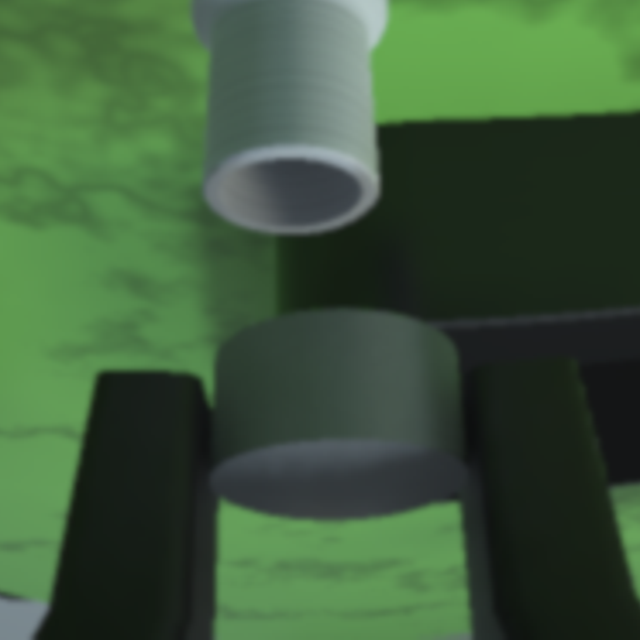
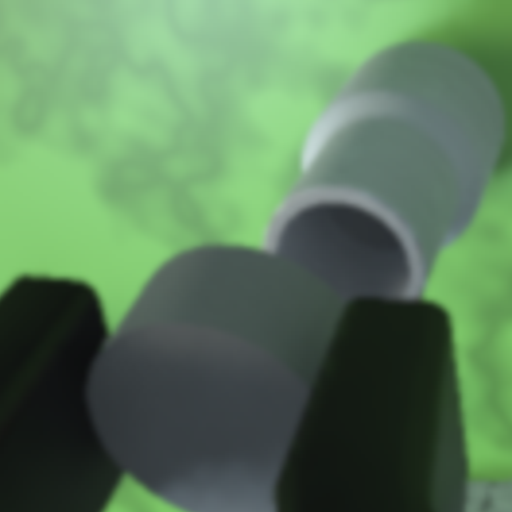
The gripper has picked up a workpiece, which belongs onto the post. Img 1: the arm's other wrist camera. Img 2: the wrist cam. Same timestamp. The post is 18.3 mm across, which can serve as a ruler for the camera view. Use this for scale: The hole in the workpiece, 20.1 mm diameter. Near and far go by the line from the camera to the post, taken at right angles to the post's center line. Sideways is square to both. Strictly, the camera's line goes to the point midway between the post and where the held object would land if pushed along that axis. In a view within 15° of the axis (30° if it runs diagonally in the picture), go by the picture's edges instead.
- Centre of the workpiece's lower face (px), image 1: (335, 363)
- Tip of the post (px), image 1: (290, 194)
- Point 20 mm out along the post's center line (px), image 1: (292, 371)
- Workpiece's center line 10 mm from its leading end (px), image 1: (338, 457)
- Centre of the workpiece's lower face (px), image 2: (251, 345)
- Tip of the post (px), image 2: (342, 264)
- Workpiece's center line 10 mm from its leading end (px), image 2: (219, 411)
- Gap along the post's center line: 18.9 mm
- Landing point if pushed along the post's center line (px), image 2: (305, 256)
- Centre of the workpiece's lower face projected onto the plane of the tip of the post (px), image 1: (329, 197)
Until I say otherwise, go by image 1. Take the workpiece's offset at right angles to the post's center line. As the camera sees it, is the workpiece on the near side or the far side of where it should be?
the far side
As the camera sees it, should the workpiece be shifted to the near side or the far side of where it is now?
the near side
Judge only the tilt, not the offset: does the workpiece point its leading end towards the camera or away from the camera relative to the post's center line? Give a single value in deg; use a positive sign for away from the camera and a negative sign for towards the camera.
5
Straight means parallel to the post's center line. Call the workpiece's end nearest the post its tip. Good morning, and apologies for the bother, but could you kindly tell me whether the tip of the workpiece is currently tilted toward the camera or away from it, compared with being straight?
Away
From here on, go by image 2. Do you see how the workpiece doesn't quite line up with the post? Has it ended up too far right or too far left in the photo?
It's ended up too far left.
